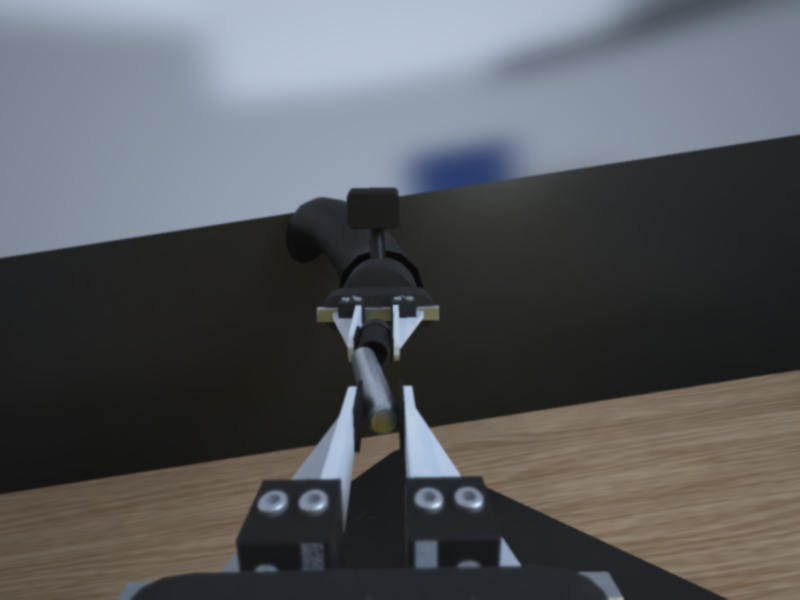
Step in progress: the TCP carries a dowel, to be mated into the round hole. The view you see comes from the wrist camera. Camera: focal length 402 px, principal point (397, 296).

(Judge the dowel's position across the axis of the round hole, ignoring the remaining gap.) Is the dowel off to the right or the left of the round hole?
It's off to the left.
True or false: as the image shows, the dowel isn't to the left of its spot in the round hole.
False
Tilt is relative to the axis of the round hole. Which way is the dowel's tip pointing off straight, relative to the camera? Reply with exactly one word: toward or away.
away
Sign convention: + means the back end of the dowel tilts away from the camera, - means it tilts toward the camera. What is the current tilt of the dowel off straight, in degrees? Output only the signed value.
-2.2
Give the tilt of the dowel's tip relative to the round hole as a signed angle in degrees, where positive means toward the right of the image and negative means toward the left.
-10.4°
